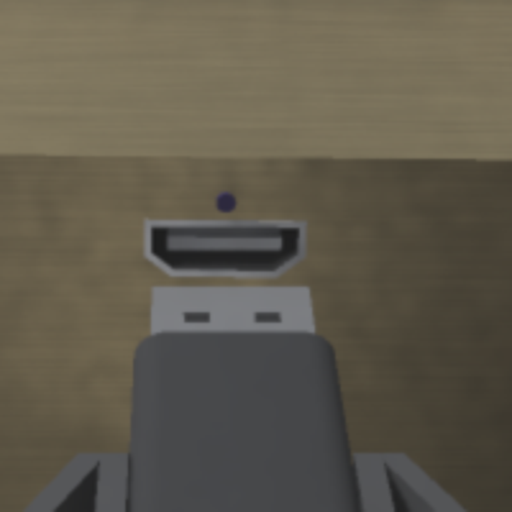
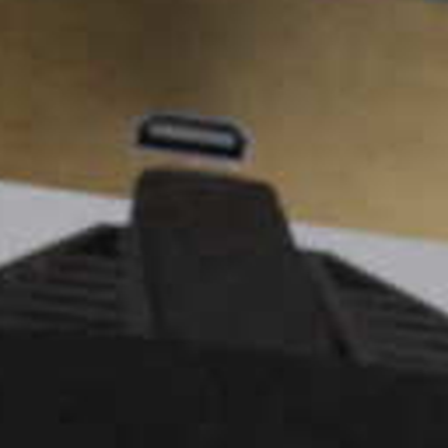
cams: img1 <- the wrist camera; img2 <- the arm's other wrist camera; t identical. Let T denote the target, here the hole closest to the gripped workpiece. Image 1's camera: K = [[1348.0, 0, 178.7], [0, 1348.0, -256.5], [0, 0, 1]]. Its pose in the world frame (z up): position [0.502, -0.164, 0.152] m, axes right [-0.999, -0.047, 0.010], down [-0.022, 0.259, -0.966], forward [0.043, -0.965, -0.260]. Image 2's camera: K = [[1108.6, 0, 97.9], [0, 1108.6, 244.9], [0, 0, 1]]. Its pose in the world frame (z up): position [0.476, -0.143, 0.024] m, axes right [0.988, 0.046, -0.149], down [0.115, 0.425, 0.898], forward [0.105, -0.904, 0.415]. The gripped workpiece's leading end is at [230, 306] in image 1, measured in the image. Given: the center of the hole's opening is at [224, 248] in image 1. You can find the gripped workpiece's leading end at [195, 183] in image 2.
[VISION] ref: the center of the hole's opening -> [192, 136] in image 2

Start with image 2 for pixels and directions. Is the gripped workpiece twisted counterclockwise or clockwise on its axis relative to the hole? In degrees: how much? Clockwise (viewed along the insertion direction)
1° counterclockwise

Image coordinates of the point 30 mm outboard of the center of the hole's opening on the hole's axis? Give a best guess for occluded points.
[213, 229]

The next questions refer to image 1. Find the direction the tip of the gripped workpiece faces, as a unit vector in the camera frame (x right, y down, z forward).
[0.00, -0.26, 0.97]

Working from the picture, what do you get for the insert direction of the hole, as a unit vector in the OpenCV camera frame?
[0.00, -0.26, 0.97]

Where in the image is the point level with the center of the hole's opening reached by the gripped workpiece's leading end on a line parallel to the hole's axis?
[225, 230]

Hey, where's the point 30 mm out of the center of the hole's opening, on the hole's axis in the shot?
[237, 490]

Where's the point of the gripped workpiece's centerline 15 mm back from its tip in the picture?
[237, 432]

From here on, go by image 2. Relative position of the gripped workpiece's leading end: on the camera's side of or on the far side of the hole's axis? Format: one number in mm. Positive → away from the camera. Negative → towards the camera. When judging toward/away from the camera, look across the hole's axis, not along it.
1.9

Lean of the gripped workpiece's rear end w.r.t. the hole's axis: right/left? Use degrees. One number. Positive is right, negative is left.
0

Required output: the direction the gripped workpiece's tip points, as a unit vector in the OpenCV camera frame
[0.00, -0.42, 0.91]

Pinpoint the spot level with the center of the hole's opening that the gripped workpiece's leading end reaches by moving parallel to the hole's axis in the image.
[188, 151]

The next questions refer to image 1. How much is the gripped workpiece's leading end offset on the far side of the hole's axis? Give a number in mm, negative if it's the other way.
-2.1

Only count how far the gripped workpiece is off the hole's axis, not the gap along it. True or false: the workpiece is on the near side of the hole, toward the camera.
True
